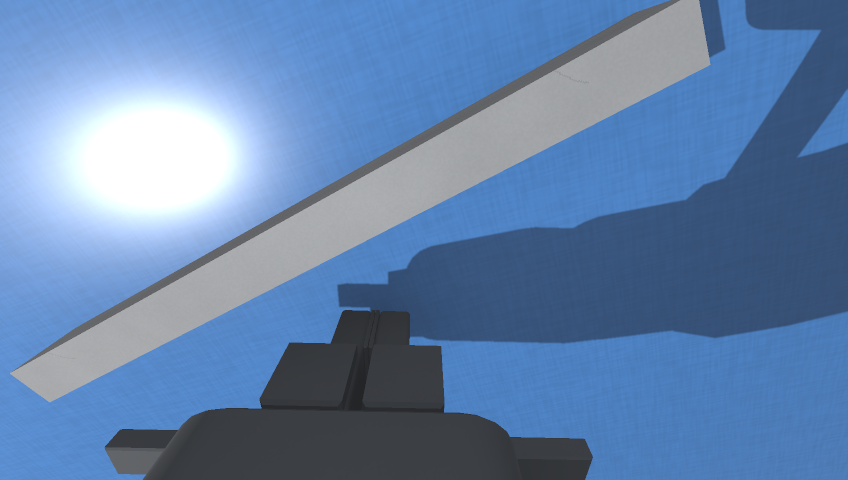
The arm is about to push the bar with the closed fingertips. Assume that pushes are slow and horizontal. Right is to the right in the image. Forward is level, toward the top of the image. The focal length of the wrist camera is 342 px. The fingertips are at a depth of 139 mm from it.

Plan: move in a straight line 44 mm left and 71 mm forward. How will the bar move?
It slides, and turns clockwise by about 25° (seen from above).

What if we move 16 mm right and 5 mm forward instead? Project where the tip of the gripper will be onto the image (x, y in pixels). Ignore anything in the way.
(416, 323)
